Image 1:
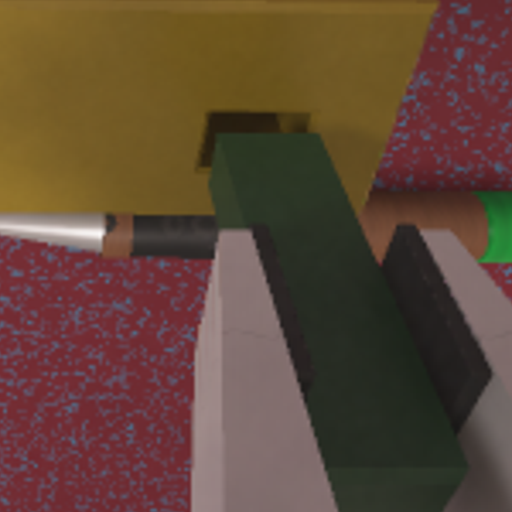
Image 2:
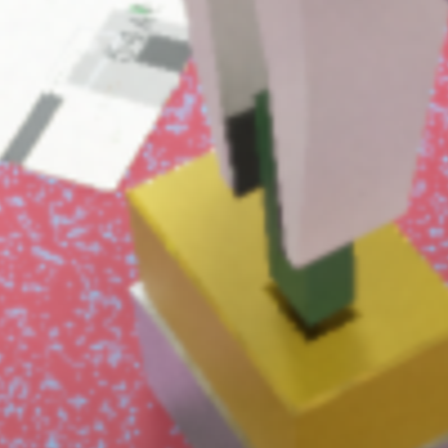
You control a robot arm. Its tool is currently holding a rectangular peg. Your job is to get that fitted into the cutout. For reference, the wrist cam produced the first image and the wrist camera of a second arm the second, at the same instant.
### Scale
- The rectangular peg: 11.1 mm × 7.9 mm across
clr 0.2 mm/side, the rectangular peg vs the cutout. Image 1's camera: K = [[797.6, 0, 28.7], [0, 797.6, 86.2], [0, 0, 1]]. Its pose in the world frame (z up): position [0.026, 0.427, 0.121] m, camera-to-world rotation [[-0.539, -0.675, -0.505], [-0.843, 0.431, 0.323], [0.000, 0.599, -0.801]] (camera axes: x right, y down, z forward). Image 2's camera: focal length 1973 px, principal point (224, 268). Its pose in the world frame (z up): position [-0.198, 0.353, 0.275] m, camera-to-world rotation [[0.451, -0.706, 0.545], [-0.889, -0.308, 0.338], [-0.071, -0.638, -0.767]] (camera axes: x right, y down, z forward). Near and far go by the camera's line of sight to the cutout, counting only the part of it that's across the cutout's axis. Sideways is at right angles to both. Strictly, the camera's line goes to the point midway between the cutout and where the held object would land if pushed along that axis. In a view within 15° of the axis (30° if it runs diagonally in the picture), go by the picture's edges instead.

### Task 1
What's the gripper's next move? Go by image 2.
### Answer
It's lined up and straight, so slide it straight in.
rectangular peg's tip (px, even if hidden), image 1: (260, 155)
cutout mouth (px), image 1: (255, 143)
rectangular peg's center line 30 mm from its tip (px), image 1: (344, 396)
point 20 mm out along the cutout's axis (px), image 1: (303, 281)
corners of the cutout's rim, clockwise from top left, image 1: (211, 115), (313, 116), (297, 171), (200, 170)
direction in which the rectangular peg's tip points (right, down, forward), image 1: [0.00, -0.60, 0.80]
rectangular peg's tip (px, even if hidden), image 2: (312, 291)
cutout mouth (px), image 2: (311, 301)
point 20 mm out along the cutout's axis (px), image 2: (306, 211)
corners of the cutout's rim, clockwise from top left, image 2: (266, 288), (315, 264), (357, 315), (307, 340)
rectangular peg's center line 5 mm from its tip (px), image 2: (311, 269)
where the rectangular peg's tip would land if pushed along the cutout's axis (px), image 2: (313, 301)
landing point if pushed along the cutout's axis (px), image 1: (256, 142)
